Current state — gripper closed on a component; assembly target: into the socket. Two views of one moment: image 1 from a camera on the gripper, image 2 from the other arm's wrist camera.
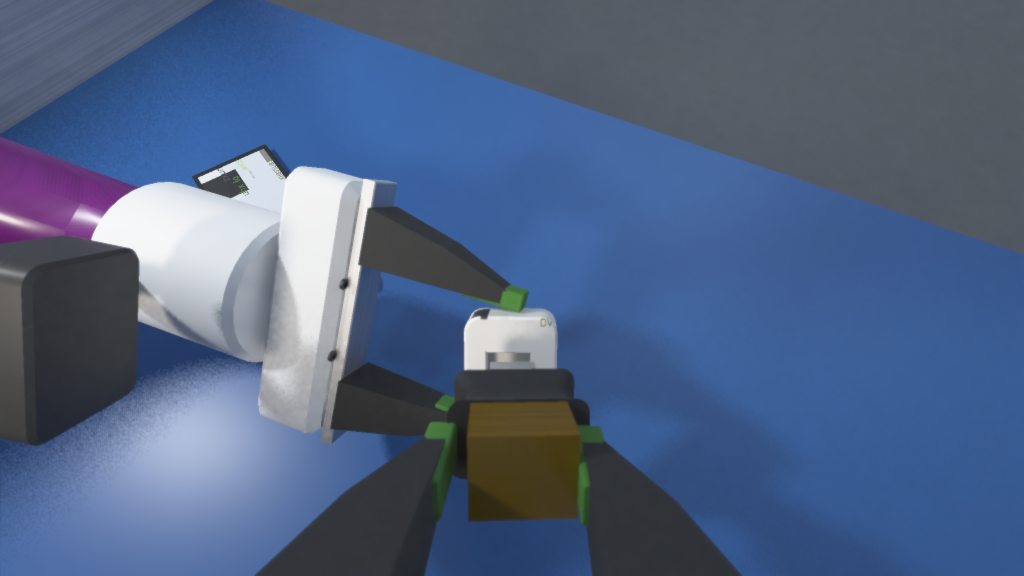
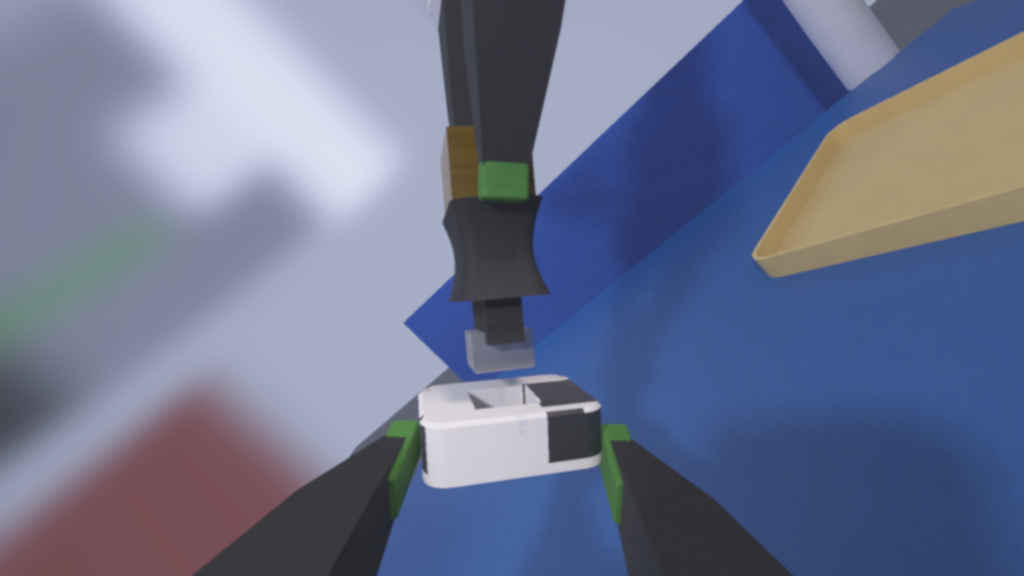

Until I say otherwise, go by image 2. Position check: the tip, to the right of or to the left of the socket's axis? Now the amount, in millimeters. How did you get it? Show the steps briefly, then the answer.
Tip at [499, 366], socket at [502, 396]
Gap along the axis ≈ 8.4 mm
Pushed straight in, it lands at [500, 394]
Its miss has a component of 1.2 px left
Scale that way ≈ 3.42 px/mm
Offset = 1.2 / 3.42 = 0.4 mm
Final answer: 0.4 mm left

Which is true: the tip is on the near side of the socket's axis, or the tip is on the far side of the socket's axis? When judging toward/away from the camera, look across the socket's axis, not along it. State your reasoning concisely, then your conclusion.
Image 2: tip at [499, 366], socket at [502, 396]
Image 1: tip at [511, 381], socket at [508, 373]
Let g be the gap along the axis, d the offset away from image 2's camera, and s the offset to the right in image 2
s ≈ -0.4 mm
In image 2 it looks 8.5 mm out along the axis: 0.96 g + 0.29 d = 8.5
In image 1 it looks 1.9 mm across the axis (right is positive): 1.0 d - 0.05 s = 1.9
Solving: g = 8.3 mm, d = 1.9 mm
Final answer: far side

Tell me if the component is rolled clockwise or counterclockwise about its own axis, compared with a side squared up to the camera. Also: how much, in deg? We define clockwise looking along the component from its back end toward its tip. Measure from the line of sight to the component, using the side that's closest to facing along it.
10° counterclockwise

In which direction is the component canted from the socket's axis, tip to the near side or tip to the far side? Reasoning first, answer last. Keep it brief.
If it were straight, the component would be seen about 77° from end-on
It's seen about 81° from end-on
Its back end leans 81 - 77 = 4° to the far side, so its tip points to the near side
Final answer: near side

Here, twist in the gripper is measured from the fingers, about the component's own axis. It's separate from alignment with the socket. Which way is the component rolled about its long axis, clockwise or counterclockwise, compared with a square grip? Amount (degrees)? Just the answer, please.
0°

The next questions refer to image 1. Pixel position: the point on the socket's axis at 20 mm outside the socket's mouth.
[505, 394]

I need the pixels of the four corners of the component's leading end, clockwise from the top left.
[491, 362], [532, 361], [532, 401], [491, 401]

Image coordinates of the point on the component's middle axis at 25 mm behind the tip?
[515, 409]

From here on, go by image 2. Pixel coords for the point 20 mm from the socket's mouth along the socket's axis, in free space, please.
[499, 328]

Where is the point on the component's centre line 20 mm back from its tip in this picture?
[494, 298]

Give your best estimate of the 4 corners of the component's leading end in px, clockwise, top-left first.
[469, 365], [520, 360], [533, 367], [476, 373]

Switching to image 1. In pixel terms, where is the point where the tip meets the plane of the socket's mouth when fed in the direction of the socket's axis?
[512, 373]
